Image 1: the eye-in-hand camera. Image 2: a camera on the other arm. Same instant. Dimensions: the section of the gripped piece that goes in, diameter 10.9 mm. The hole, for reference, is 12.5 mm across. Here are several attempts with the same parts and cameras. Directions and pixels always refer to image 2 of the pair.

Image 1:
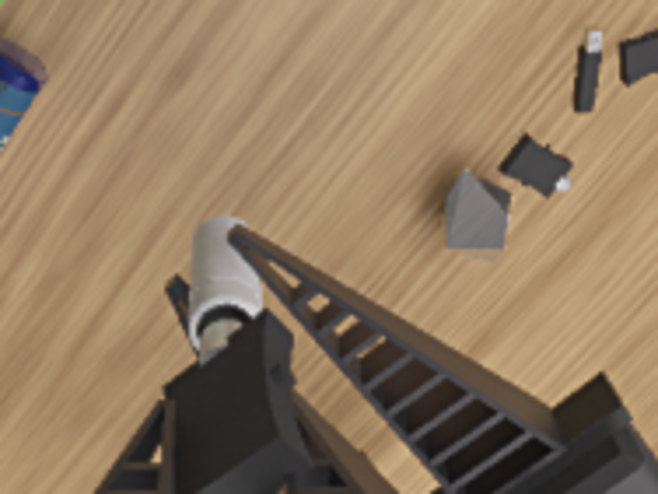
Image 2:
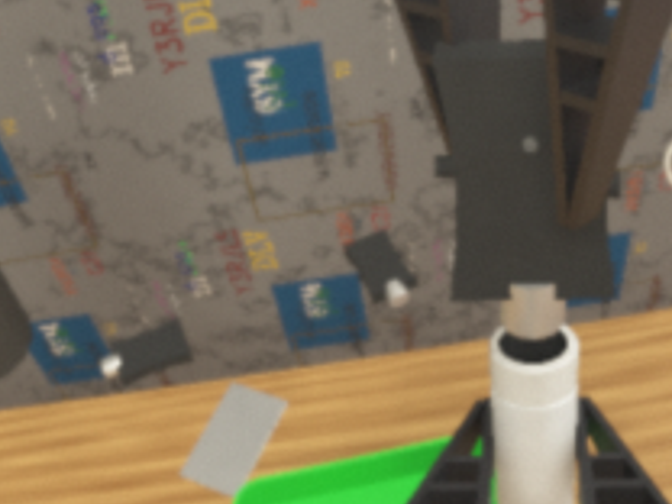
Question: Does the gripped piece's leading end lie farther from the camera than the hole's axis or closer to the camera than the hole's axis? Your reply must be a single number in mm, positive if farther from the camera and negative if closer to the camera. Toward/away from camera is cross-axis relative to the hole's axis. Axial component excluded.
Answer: 0.0
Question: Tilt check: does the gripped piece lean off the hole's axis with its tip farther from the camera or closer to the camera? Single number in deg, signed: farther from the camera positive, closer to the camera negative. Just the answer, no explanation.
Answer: 0.0
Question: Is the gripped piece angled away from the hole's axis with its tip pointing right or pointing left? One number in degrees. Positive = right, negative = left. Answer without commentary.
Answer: 0.0
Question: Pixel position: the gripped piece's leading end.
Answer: (533, 320)

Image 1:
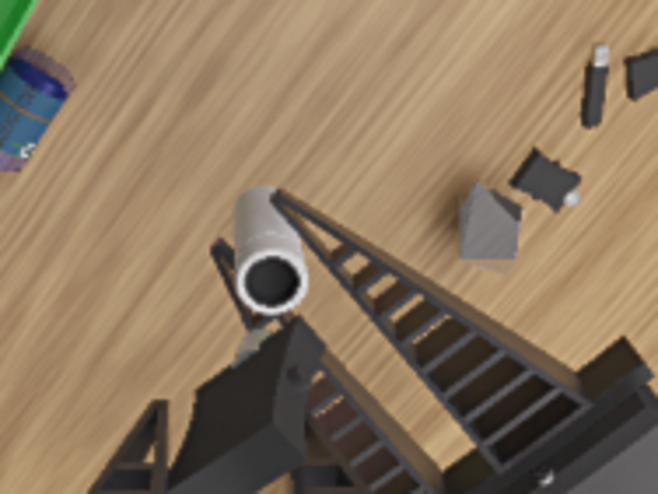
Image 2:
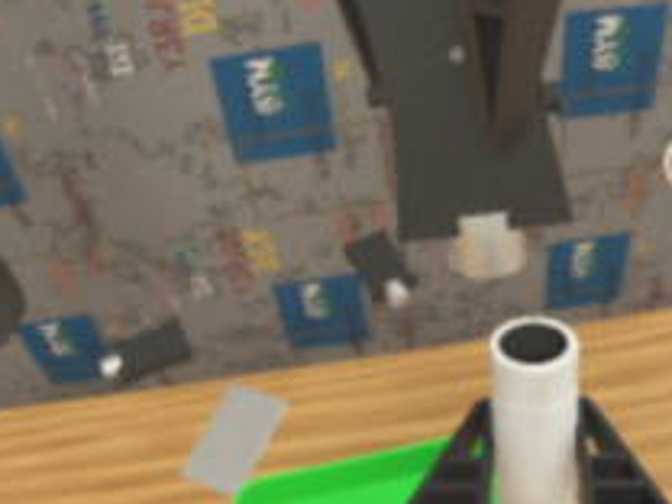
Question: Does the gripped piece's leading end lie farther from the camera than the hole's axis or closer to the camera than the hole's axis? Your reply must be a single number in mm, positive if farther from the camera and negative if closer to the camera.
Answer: -3.4
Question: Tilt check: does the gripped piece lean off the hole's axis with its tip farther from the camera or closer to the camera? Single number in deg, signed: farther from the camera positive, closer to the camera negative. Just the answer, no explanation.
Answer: -8.9
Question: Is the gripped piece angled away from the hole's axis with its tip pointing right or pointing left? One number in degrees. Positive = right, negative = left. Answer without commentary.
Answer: +6.0
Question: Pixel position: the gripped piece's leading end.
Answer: (492, 264)

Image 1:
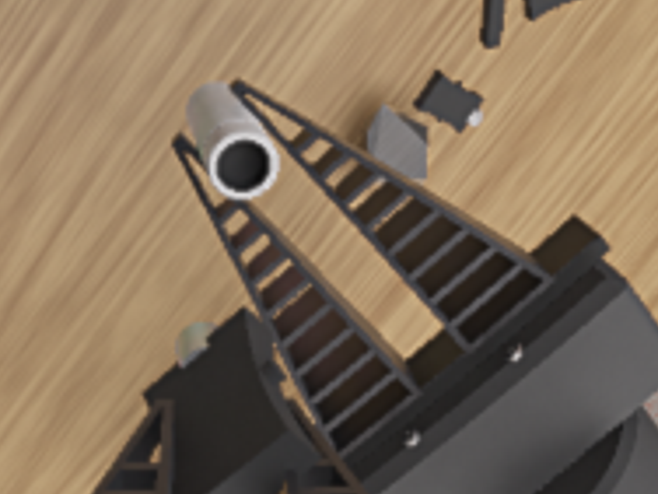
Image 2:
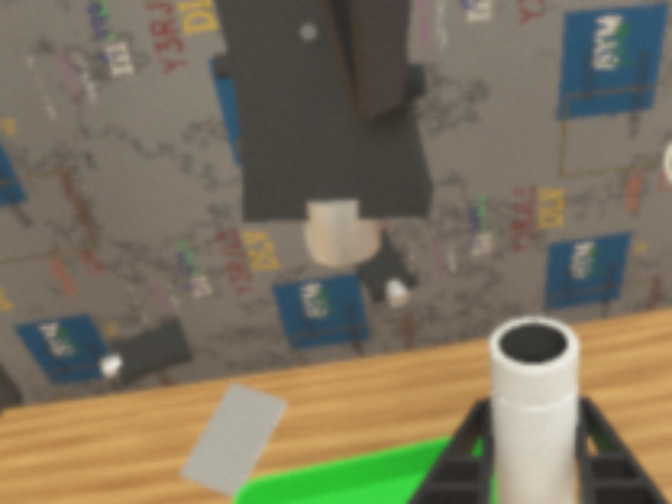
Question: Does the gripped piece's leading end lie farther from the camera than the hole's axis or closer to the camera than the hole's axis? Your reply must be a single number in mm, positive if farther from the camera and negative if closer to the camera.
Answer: -8.5
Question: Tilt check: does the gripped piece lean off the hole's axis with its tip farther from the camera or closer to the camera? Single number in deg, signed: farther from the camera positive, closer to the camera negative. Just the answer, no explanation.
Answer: 0.0
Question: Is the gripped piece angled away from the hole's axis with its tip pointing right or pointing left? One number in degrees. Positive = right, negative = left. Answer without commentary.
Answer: 0.0
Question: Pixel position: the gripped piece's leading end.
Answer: (344, 247)

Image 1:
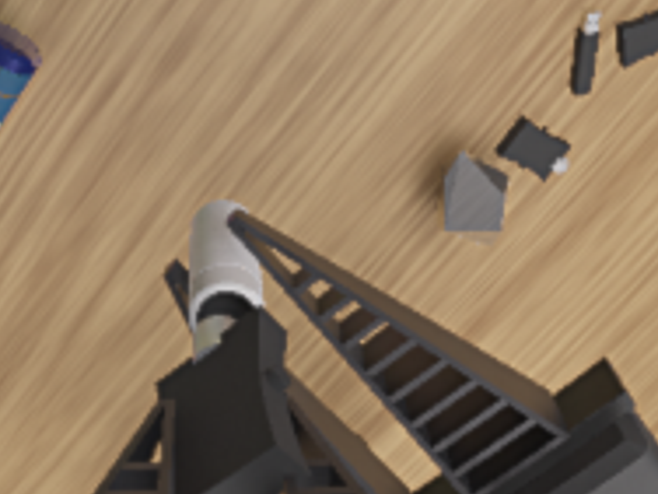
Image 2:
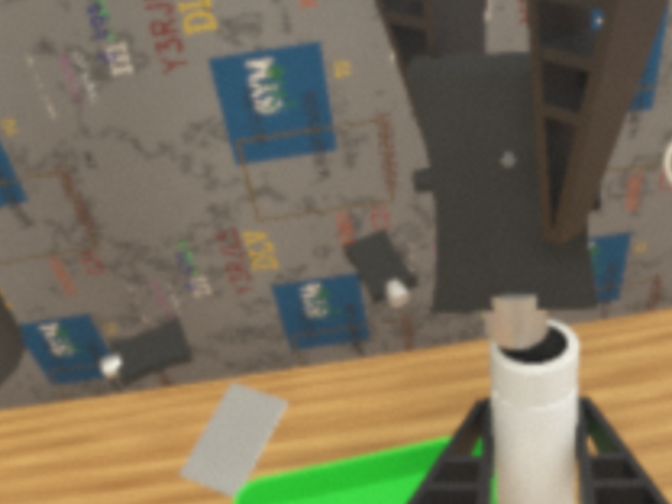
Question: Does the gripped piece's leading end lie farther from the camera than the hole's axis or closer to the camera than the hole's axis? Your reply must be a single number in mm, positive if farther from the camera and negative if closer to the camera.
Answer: -0.8
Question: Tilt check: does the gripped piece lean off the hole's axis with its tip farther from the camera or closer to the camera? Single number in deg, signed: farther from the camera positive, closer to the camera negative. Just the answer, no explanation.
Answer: +1.9
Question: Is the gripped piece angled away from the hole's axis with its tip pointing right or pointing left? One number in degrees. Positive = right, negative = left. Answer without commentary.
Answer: +0.7
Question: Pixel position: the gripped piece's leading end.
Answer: (516, 329)

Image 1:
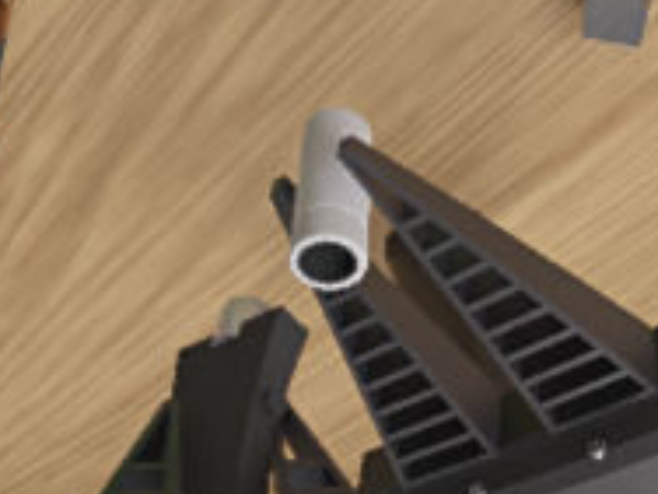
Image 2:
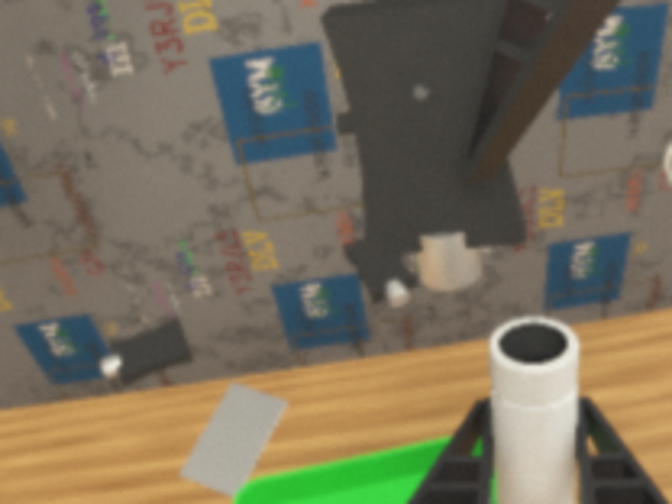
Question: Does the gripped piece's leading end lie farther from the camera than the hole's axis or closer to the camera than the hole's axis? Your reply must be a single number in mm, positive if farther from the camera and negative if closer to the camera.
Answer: +6.7
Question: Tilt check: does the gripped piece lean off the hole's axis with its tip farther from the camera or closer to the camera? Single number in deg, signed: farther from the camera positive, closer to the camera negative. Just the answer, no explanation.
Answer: -2.9
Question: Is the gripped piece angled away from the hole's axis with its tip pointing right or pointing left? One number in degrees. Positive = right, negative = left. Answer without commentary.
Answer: +3.9
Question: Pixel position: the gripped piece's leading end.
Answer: (451, 274)
